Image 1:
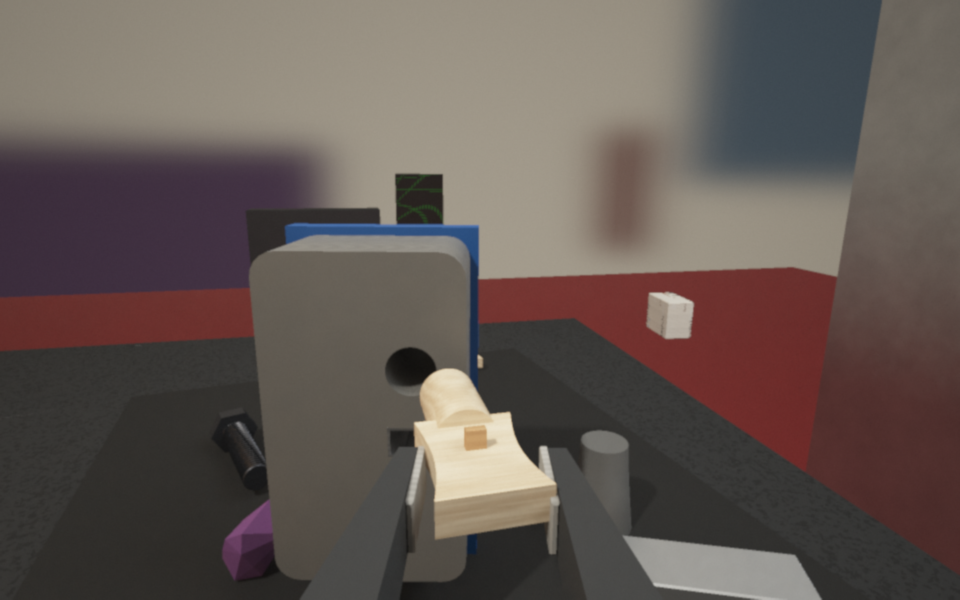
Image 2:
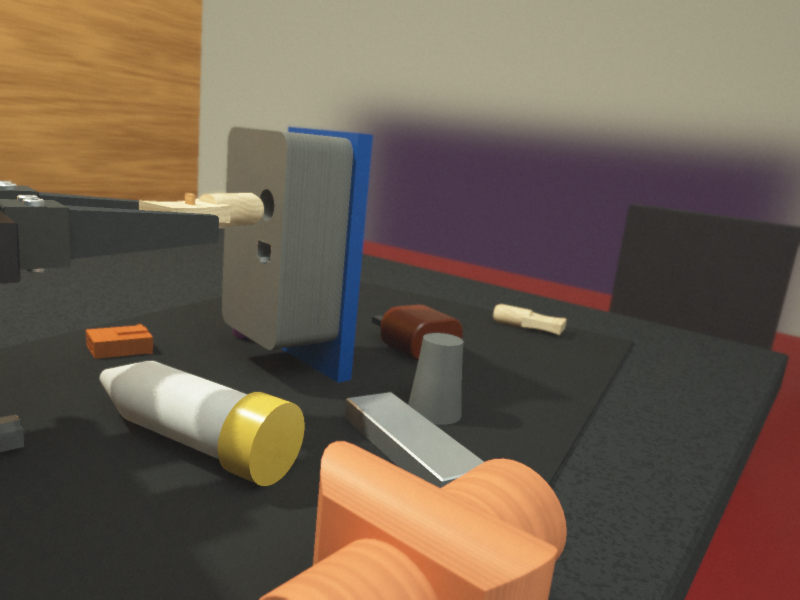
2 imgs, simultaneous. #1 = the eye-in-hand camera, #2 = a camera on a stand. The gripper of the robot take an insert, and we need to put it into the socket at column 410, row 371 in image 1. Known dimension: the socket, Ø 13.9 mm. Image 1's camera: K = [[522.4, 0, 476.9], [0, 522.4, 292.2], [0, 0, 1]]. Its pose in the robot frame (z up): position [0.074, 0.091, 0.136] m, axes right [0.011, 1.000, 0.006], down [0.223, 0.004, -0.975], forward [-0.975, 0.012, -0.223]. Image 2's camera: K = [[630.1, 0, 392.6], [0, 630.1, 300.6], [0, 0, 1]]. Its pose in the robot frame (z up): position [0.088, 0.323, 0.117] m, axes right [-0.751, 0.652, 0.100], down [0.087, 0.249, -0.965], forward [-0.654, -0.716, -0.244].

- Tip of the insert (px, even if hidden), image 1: (445, 389)
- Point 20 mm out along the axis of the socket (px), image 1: (399, 404)
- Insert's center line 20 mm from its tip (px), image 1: (461, 428)
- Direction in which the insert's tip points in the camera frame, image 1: [-0.23, -0.23, 0.95]
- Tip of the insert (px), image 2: (255, 208)
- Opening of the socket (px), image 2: (266, 204)
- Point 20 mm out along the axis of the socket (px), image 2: (224, 204)
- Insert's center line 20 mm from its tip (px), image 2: (217, 210)
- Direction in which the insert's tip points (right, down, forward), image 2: [0.59, -0.15, 0.79]
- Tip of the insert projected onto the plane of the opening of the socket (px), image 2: (277, 209)
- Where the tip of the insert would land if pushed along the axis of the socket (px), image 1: (447, 373)

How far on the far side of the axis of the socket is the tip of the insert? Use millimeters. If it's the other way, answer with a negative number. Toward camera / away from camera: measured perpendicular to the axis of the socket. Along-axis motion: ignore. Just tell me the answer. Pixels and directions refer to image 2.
-9.7

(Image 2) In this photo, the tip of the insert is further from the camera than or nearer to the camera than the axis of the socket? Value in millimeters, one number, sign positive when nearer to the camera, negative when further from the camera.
9.7
